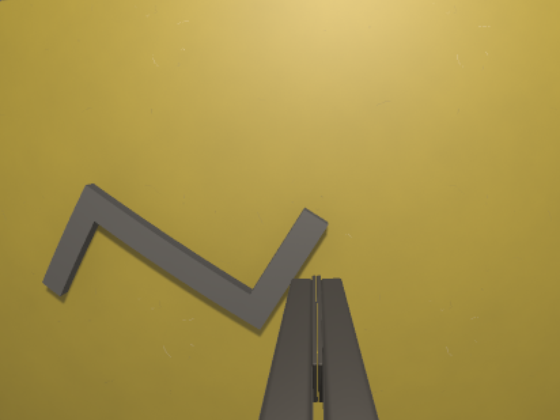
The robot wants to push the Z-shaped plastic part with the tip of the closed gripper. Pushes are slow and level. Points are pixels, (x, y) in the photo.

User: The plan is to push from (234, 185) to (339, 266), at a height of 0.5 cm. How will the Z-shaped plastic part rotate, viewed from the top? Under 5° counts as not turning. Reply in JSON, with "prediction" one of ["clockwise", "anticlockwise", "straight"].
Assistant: {"prediction": "clockwise"}
